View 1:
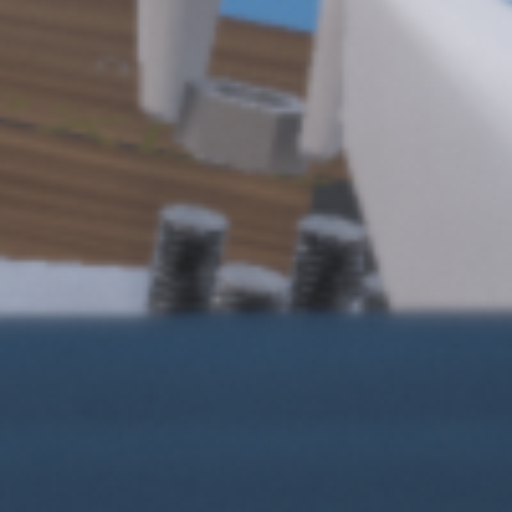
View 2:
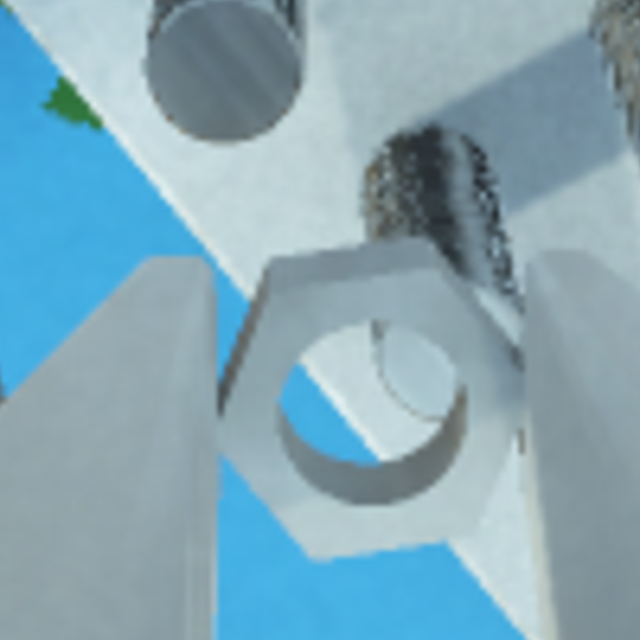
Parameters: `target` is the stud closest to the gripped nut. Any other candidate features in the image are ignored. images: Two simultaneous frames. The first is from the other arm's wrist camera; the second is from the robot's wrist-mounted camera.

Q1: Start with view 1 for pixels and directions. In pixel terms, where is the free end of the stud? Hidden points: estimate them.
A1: (252, 276)
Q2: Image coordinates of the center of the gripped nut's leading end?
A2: (238, 157)
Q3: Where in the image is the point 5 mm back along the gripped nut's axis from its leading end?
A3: (248, 112)
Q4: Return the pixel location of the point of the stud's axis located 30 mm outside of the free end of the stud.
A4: (303, 3)
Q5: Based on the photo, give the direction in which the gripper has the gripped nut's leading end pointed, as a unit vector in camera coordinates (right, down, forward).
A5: [-0.20, 0.97, 0.15]
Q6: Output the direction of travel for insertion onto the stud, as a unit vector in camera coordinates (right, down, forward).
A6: [-0.14, 0.96, 0.22]
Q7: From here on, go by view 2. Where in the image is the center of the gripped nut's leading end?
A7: (367, 376)
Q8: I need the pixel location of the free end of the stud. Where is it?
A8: (452, 354)
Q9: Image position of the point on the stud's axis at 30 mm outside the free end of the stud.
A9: (486, 599)
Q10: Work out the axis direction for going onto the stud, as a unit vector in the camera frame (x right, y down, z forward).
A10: [0.01, -0.31, 0.95]
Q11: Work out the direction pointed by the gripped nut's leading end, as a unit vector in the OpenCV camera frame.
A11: [-0.01, -0.23, 0.97]
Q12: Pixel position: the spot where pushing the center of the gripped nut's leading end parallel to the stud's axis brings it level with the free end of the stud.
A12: (361, 296)
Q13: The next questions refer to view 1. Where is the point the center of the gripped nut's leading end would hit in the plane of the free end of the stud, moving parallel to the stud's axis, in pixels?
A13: (220, 257)
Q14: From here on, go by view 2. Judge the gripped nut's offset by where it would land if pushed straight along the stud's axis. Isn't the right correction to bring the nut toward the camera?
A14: No
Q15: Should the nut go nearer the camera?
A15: No
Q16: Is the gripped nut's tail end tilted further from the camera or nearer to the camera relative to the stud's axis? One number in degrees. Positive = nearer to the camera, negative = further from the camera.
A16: 5
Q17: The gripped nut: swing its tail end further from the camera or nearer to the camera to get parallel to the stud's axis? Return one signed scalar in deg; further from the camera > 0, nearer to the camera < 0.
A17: 5
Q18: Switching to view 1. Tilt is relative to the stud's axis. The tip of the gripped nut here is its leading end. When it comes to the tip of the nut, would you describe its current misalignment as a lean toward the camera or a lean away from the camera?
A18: Toward
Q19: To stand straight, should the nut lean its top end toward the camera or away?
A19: toward
